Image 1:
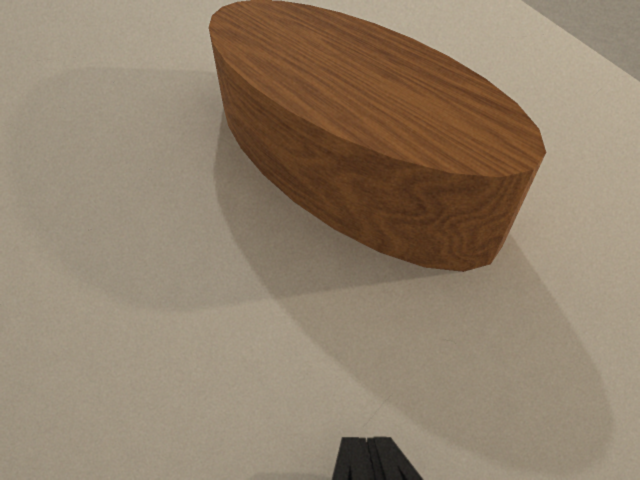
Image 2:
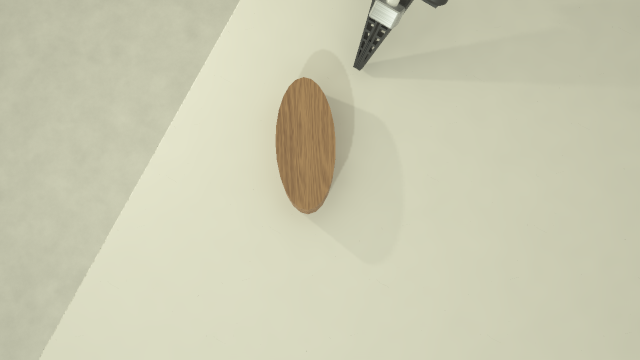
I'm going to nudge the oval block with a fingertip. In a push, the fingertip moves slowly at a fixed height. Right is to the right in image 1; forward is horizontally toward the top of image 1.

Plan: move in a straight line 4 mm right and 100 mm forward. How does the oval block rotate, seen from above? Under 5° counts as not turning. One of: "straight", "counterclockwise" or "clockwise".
counterclockwise
